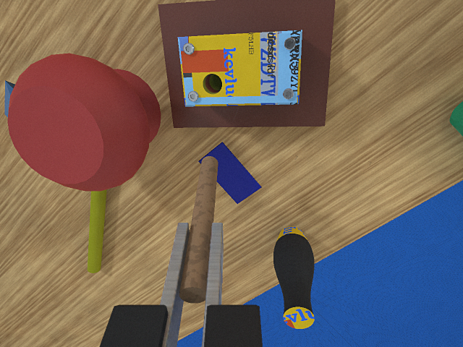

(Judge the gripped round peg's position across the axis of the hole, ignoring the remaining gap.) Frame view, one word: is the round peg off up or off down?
down
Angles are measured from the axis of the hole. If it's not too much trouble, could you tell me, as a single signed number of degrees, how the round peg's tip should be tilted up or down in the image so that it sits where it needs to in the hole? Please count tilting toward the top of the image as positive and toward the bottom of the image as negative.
-11.6°
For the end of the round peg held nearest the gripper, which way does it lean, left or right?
right
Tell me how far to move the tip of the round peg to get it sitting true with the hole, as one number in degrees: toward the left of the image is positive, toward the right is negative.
-7.4°
